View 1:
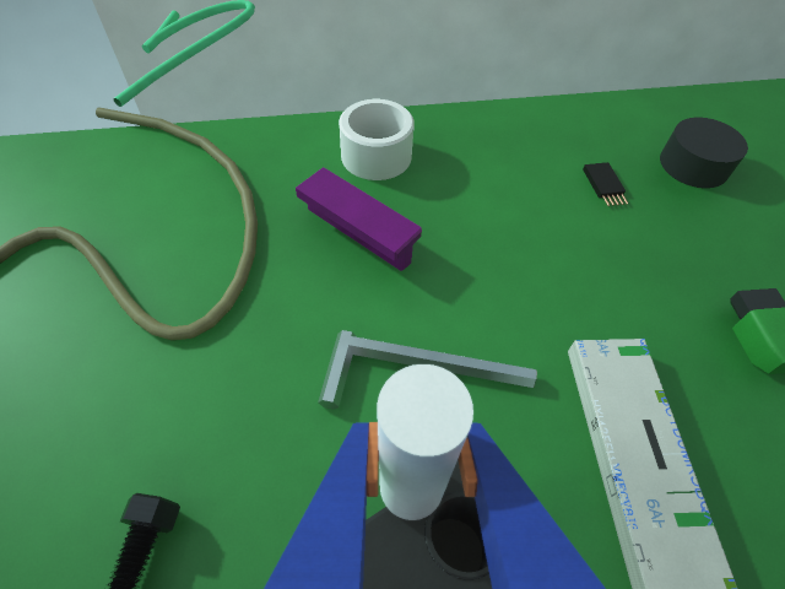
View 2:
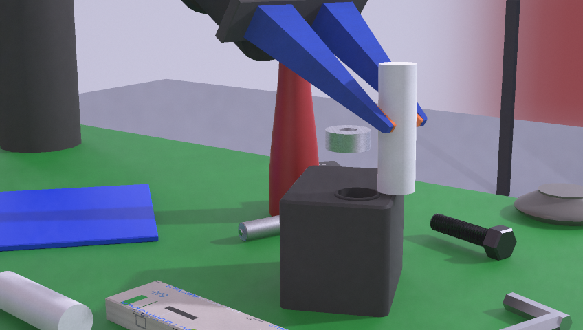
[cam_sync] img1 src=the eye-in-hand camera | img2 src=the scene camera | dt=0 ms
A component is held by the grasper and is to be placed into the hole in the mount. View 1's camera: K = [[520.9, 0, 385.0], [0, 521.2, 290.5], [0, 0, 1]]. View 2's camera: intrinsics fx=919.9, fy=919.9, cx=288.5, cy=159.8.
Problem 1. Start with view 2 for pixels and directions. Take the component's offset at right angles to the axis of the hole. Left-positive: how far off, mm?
-17.0 mm

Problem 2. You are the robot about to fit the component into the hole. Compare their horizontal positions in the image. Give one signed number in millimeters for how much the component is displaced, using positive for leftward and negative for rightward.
-17.0 mm

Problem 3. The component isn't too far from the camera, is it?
Yes, it is.

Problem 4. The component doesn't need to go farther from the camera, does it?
No, it doesn't.

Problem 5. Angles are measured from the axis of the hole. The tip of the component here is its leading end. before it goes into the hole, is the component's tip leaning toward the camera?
yes
